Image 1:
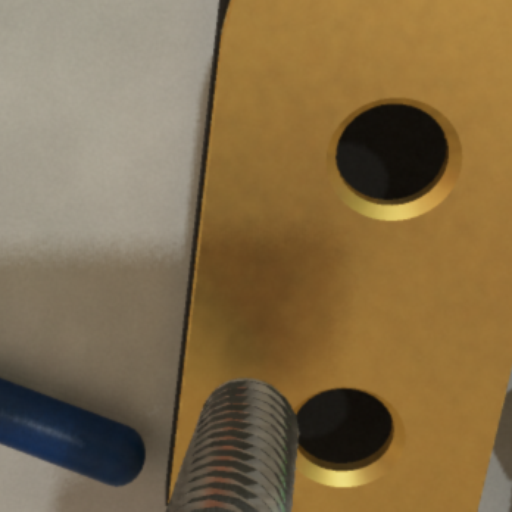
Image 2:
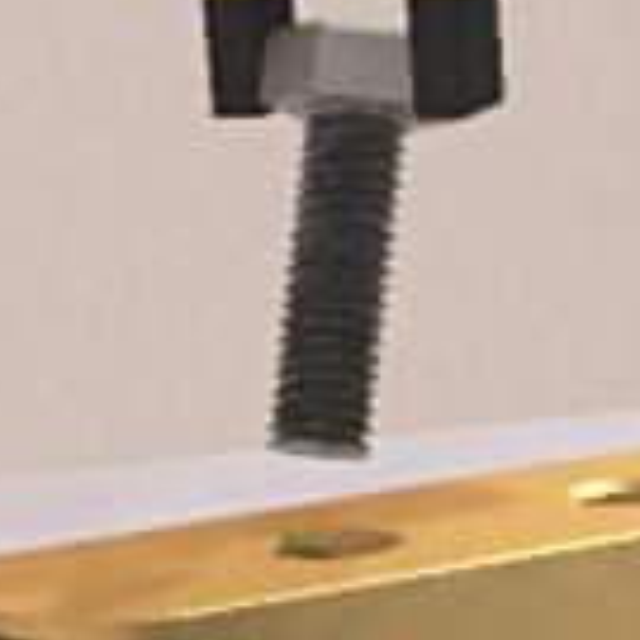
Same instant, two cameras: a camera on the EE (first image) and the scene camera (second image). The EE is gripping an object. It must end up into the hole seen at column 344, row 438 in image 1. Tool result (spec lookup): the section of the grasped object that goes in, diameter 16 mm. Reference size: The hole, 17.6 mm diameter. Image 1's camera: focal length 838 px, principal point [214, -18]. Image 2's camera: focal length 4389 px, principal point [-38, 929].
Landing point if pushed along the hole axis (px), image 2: [320, 517]

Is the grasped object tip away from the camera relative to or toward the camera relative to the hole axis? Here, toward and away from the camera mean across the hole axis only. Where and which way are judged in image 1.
Toward
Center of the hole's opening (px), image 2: [330, 543]
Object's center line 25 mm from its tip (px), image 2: [337, 283]

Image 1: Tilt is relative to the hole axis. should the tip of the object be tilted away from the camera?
no

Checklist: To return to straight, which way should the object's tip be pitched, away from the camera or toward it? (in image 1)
The tip should be pitched 18° toward the camera.
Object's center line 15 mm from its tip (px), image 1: [237, 478]
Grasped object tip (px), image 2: [317, 453]
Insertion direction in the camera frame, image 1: [0.03, -0.27, 0.96]
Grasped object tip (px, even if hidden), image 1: [248, 425]
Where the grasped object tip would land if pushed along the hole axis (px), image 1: [248, 382]
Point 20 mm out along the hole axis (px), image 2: [325, 404]

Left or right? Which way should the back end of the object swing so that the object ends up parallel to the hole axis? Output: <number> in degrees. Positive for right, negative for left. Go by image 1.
+5

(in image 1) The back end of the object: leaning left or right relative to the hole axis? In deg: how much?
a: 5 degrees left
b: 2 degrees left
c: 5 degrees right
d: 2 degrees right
a

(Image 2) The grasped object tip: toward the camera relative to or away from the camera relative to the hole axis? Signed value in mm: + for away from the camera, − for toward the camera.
+19.8

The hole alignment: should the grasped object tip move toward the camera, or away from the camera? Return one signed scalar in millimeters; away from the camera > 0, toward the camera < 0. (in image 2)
-19.8
